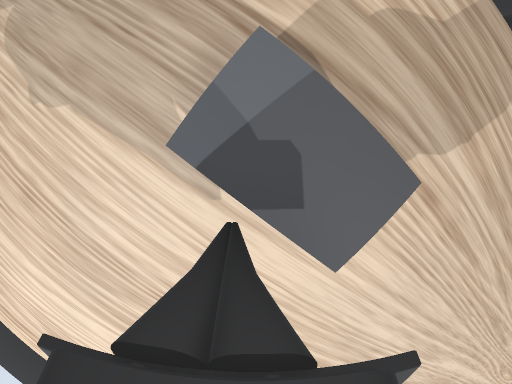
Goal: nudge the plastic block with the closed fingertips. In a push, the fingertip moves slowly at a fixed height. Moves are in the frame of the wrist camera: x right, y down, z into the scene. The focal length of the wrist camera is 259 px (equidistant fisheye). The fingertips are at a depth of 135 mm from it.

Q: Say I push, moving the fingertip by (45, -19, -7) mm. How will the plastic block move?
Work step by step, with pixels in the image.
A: The push goes from (232, 226) to (320, 190).
In the image, it goes mostly right.
The center of mass is at (296, 150). Projected to the push's height, it's at (292, 145).
The push's line passes below the center of mass.
Pushing right, below the center of mass, turns it counterclockwise.
Answer: It slides, and turns counterclockwise by about 30° (seen from above).

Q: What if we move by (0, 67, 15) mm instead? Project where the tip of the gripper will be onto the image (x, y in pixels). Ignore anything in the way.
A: (236, 325)

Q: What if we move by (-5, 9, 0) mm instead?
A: (223, 242)

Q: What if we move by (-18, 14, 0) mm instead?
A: (199, 250)
